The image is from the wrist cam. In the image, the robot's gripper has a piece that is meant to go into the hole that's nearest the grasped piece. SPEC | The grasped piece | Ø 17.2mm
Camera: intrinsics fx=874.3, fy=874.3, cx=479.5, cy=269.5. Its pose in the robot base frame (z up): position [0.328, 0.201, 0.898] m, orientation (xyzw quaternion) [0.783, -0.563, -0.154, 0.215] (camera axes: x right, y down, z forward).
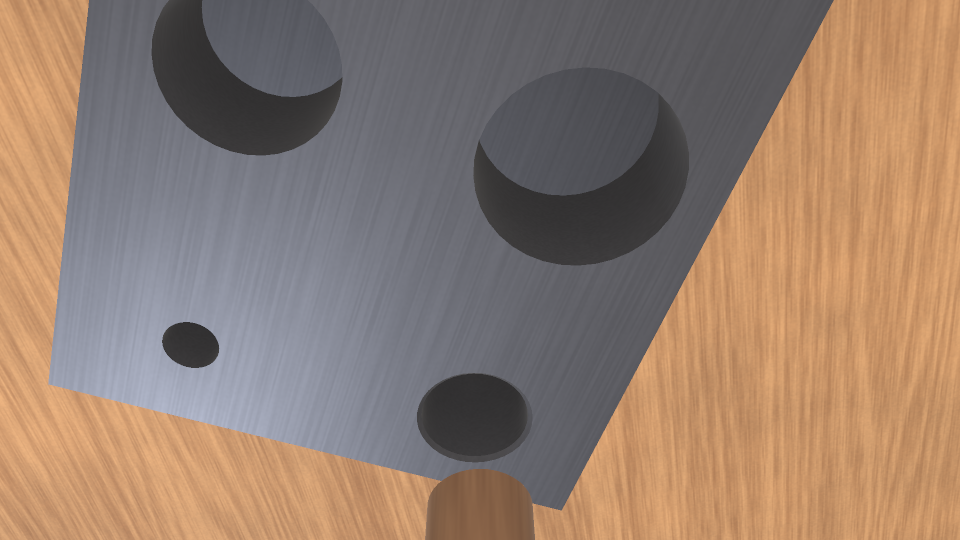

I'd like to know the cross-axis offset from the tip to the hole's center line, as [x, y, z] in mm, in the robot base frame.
[-0.8, 0.8, 0.0]

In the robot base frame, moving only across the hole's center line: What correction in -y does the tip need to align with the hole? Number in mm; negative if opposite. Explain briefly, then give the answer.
Move right ≈ -1.0 mm, along [0.31, -0.95, 0.00]
Move away from the camera ≈ 0.5 mm, along [-0.95, -0.31, 0.00]
y: -1.0 × -0.95 + 0.5 × -0.31 = 0.8 mm
So: -0.8

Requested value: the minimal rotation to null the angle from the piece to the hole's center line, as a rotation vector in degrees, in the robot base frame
[0, 0, 0]

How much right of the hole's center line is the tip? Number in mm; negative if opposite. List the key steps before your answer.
Tip at (480,500), hole at (474,419)
Gap along the axis ≈ 20.9 mm
Pushed straight in, it lands at (480,417)
Its miss has a component of 5.3 px right
Scale that way ≈ 5.41 px/mm
Offset = 5.3 / 5.41 = 1.0 mm
So: +1.0
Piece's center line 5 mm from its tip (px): (480,523)
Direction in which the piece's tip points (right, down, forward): [0.00, -0.51, 0.86]
